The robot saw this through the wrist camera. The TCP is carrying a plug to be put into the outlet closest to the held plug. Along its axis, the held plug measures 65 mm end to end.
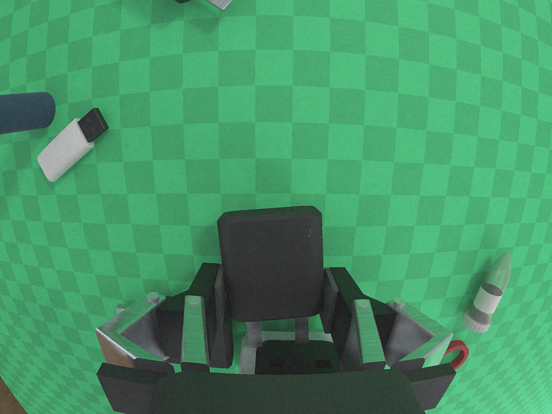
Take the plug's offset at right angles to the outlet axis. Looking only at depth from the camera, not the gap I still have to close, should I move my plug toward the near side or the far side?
Toward the near side.
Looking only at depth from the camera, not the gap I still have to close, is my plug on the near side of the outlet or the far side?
It's on the far side.
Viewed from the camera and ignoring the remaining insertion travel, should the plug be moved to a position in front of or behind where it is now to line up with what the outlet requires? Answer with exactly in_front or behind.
in_front
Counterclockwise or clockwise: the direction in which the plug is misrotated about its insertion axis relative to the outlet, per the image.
counterclockwise
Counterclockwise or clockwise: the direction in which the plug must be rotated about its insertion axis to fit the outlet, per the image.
clockwise
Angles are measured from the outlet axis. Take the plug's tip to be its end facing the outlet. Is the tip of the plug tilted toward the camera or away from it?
toward
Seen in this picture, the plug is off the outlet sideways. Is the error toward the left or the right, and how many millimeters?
Toward the left, 11.6 mm
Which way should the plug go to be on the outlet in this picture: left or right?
right
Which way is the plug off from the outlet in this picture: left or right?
left
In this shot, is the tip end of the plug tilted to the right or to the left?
It's tilted to the right.
